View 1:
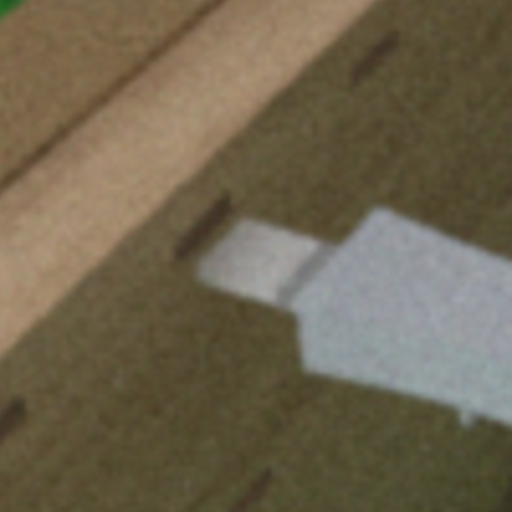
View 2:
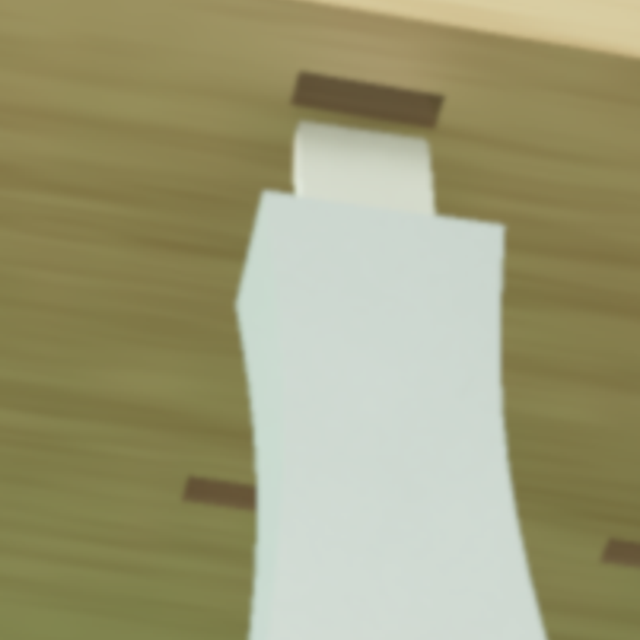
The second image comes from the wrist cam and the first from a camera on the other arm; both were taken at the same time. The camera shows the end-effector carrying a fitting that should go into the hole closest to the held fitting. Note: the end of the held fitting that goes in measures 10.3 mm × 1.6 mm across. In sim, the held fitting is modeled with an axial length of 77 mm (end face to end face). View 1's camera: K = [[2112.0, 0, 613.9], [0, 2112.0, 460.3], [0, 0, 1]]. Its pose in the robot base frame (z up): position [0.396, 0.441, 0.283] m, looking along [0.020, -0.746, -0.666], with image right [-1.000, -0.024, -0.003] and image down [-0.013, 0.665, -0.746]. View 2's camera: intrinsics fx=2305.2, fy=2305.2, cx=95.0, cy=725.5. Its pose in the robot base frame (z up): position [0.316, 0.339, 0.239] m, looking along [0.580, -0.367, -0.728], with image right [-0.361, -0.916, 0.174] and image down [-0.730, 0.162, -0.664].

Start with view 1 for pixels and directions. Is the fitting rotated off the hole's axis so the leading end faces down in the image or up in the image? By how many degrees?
up, 2 degrees
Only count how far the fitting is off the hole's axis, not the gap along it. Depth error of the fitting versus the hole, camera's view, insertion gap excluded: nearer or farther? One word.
farther
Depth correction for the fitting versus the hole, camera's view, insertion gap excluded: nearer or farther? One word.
nearer
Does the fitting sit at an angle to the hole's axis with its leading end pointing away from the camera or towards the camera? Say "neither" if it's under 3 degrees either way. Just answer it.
neither
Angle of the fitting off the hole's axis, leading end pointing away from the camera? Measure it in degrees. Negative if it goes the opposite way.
-1
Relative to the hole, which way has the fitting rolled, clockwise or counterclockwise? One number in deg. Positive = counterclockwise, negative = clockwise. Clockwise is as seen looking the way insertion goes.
+2
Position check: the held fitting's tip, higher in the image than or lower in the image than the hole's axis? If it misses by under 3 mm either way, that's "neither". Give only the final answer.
neither
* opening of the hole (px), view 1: (203, 227)
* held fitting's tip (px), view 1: (220, 248)
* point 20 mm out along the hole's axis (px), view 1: (358, 270)
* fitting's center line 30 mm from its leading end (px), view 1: (453, 323)
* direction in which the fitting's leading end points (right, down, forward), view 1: [-0.91, -0.30, 0.30]
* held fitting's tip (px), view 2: (360, 138)
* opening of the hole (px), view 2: (367, 100)
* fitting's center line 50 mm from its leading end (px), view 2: (385, 599)
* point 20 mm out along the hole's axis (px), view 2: (383, 253)
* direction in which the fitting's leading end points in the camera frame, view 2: [0.04, -0.76, 0.65]
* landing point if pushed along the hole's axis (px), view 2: (359, 125)
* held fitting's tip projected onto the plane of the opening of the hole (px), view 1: (205, 244)
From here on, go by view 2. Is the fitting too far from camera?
Yes
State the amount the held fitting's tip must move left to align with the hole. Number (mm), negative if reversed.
-0.8
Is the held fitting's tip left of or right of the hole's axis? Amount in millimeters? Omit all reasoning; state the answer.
left, 0.8 mm
